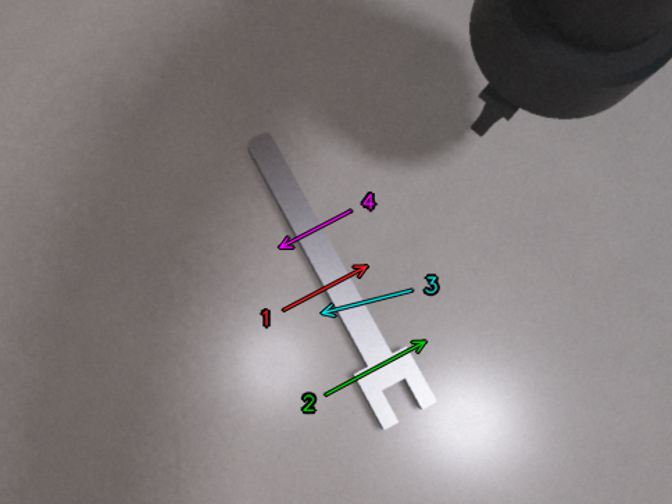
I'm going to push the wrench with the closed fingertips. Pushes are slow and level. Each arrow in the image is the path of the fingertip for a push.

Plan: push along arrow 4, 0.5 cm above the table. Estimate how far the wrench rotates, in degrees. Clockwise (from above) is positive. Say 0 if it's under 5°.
-21
